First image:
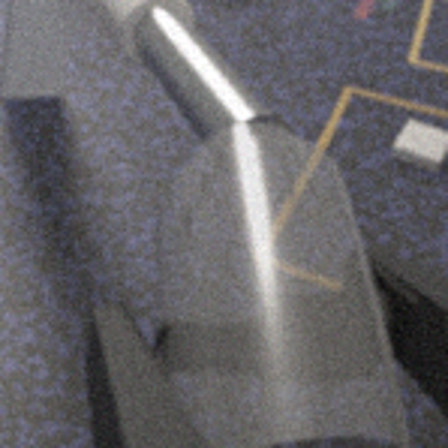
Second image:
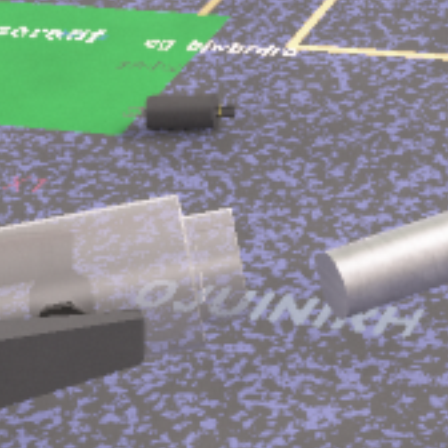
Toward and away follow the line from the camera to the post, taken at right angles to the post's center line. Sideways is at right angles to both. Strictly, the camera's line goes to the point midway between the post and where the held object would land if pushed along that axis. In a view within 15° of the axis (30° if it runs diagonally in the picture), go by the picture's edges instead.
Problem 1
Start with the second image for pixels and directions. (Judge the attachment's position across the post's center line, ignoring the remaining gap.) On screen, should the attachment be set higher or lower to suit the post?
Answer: lower
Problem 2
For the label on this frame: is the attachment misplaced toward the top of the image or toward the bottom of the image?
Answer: Top
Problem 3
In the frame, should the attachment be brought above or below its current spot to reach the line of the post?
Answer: Below
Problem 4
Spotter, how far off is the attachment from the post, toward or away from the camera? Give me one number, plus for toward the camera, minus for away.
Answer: -5.3 mm
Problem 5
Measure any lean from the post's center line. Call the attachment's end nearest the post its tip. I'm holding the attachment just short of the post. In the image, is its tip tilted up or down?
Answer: Down
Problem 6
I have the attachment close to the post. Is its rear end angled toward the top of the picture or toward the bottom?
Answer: Top
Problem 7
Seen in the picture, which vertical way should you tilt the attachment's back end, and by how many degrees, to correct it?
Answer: Down, 7.6°
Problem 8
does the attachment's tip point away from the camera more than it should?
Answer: no
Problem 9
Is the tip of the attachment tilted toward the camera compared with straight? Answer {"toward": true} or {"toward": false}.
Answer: {"toward": true}
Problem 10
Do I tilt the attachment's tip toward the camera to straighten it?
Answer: No.
